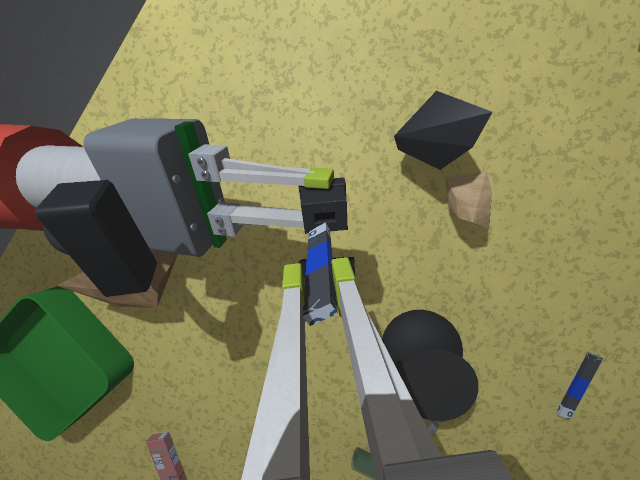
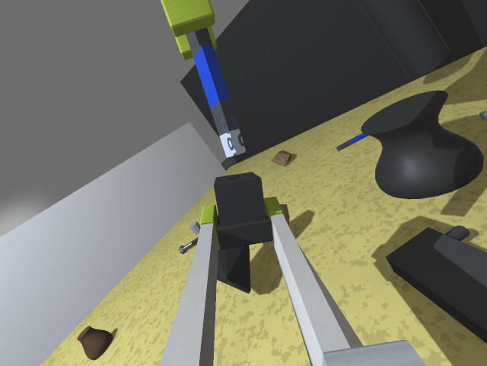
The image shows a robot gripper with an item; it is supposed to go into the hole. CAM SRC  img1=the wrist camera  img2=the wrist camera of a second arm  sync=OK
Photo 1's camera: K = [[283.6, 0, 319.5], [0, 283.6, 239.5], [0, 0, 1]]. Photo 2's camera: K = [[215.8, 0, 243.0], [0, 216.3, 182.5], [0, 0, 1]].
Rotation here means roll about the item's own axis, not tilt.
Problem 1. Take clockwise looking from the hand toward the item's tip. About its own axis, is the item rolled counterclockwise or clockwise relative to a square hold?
counterclockwise
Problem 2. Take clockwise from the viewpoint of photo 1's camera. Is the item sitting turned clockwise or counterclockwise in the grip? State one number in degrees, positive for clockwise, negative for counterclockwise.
-24
